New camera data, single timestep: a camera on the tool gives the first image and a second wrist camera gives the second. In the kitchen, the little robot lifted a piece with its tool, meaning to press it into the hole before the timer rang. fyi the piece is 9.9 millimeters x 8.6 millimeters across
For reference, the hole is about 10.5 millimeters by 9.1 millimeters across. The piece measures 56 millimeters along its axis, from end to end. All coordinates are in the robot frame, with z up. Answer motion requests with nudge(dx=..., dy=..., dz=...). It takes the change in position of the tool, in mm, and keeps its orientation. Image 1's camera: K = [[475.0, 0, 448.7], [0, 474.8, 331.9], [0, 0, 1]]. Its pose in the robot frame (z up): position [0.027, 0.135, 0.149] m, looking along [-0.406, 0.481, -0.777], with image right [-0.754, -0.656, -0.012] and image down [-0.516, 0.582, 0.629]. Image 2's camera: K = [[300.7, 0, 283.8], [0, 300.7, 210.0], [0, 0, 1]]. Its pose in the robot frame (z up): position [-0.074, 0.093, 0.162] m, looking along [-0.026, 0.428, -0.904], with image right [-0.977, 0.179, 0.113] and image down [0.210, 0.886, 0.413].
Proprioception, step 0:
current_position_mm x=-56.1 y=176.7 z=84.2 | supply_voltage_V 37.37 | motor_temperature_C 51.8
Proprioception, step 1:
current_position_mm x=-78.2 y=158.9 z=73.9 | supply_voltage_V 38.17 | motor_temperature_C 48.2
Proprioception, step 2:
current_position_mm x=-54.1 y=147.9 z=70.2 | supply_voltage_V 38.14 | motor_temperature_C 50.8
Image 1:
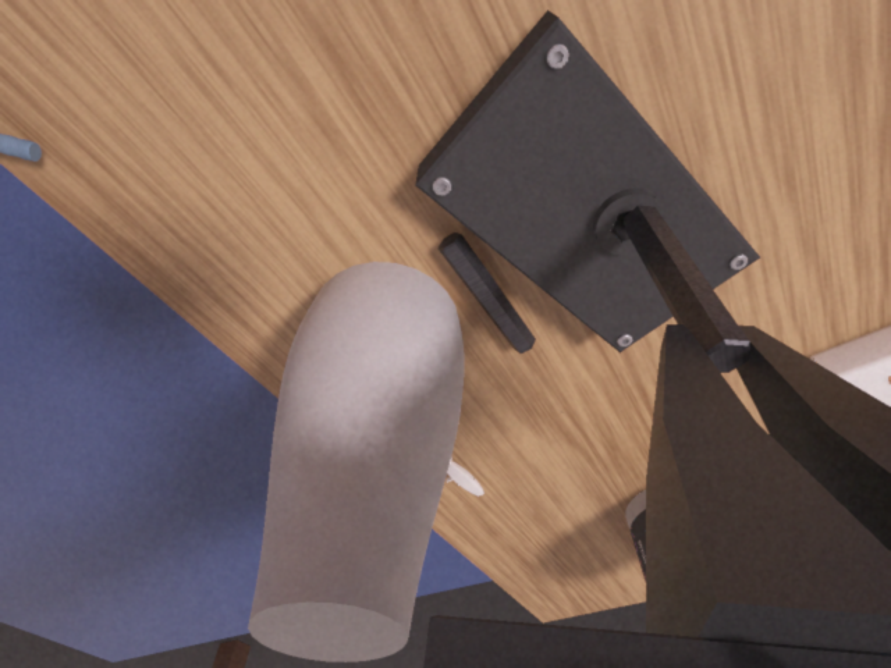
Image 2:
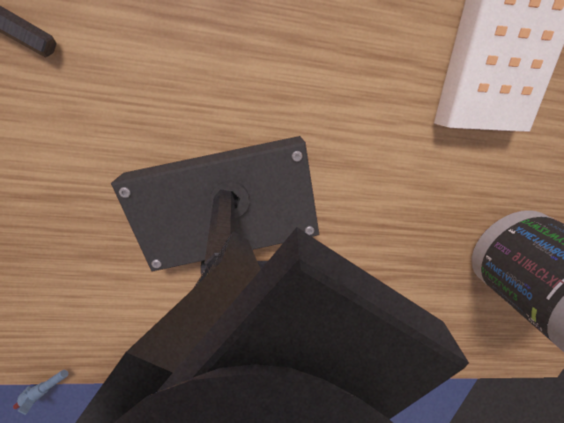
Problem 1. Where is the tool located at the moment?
x=-54.1 y=147.9 z=70.2
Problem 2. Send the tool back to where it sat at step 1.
nudge(dx=-24.1, dy=11.0, dz=3.7)
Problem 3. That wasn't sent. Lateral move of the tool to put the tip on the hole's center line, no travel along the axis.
nudge(dx=-1.7, dy=3.4, dz=0.0)
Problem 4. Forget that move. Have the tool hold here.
nudge(dx=0.0, dy=0.0, dz=0.0)
